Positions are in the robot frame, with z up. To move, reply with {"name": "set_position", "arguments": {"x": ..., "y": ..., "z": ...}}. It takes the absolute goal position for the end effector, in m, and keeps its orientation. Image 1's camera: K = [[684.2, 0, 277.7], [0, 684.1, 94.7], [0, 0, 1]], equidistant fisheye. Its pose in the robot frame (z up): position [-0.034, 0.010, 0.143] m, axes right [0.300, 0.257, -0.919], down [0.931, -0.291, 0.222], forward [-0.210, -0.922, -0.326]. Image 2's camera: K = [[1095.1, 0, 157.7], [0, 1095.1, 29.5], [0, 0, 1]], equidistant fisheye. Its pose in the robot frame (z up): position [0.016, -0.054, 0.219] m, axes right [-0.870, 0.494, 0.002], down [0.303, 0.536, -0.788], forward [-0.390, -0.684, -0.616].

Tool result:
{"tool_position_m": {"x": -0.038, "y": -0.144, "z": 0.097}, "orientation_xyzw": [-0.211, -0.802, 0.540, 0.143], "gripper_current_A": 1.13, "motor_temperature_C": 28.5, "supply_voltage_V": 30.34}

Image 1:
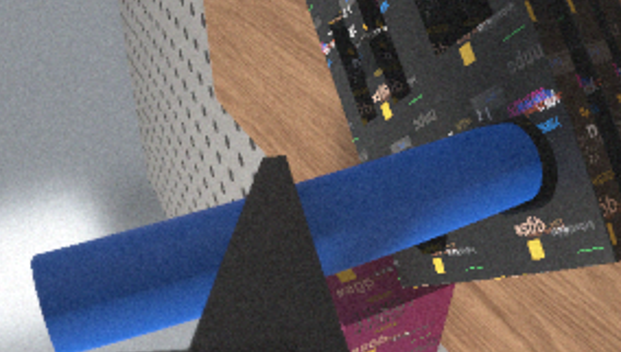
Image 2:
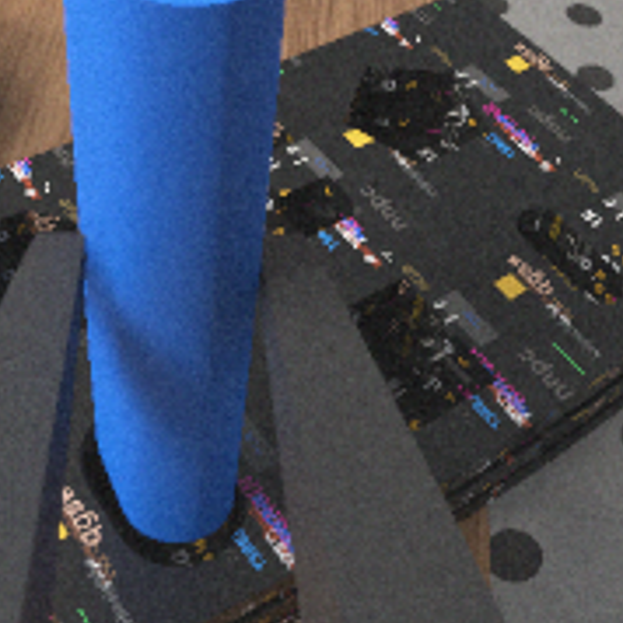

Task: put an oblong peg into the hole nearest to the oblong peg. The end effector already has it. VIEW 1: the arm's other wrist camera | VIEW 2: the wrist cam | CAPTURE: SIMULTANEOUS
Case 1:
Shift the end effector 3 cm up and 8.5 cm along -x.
{"name": "set_position", "arguments": {"x": -0.123, "y": -0.144, "z": 0.127}}
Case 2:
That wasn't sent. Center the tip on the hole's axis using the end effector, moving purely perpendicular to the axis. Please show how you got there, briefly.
Now at {"x": -0.038, "y": -0.144, "z": 0.097}
Move by {"x": 0.002, "y": 0.003, "z": 0.000}
x: -0.038 + 0.002 = -0.036
y: -0.144 + 0.003 = -0.141
z: 0.097 + 0.000 = 0.097
Answer: {"name": "set_position", "arguments": {"x": -0.036, "y": -0.141, "z": 0.097}}
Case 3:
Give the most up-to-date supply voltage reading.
30.34 V
